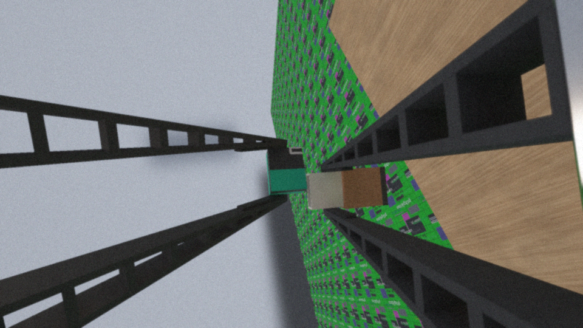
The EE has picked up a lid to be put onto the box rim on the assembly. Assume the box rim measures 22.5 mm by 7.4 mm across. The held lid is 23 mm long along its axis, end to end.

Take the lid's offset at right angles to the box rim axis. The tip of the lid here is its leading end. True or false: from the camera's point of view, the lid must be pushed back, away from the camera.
False
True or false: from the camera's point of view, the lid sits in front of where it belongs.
False
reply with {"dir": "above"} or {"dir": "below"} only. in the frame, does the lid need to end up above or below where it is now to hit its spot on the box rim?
{"dir": "below"}
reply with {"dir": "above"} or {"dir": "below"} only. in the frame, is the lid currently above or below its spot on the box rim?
{"dir": "above"}
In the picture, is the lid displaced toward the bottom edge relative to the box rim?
No
